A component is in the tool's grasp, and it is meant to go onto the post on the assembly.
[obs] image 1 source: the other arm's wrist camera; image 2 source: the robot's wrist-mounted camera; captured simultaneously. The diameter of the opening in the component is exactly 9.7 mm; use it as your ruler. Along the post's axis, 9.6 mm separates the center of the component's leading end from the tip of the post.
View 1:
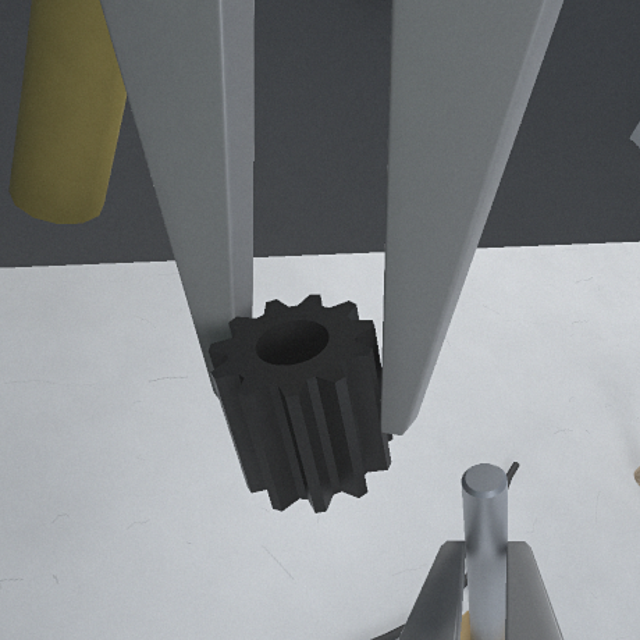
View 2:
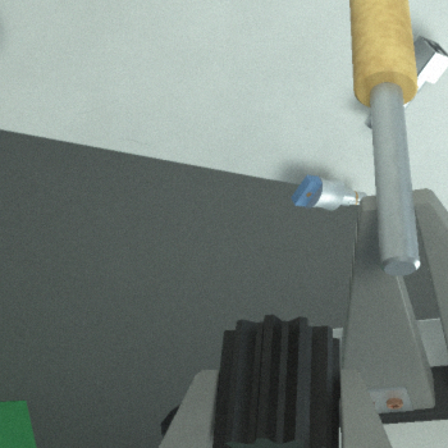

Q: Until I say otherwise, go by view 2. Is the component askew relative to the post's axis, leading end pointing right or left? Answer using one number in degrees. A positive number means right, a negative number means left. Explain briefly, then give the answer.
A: Leading end at [281, 339]
10 mm back along its center line: [278, 391]
If it were straight, that would be at [280, 391]
The difference has a component of 1.6 px left
At about 5.5 px/mm, that's 1.6 / 5.5 = 0.3 mm
Its back end leans asin(0.3 / 10) = 2° that way, so its leading end points right
Answer: 2

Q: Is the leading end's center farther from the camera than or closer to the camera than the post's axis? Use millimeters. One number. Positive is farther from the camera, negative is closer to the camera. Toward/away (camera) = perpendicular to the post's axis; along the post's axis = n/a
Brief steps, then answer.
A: View 2: leading end at [281, 339], post at [400, 268]
View 1: leading end at [319, 455], post at [484, 477]
Let g be the gap along the axis, d the offset away from view 2's camera, and s the offset to the right in view 2
s ≈ -22.7 mm
In view 2 it looks 11.8 mm out along the axis: 0.89 g + 0.46 d + 0.04 s = 11.8
In view 1 it looks 4.2 mm out along the axis: 0.67 g - 0.72 d - 0.19 s = 4.2
Solving: g = 9.6 mm, d = 9.1 mm
Answer: 9.1
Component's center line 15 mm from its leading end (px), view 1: [301, 378]
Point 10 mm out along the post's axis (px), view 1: [482, 432]
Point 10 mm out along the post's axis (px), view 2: [404, 318]
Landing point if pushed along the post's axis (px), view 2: [282, 292]
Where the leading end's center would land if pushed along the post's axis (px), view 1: [328, 498]

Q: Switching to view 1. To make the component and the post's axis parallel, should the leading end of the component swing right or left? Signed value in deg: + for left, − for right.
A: 1
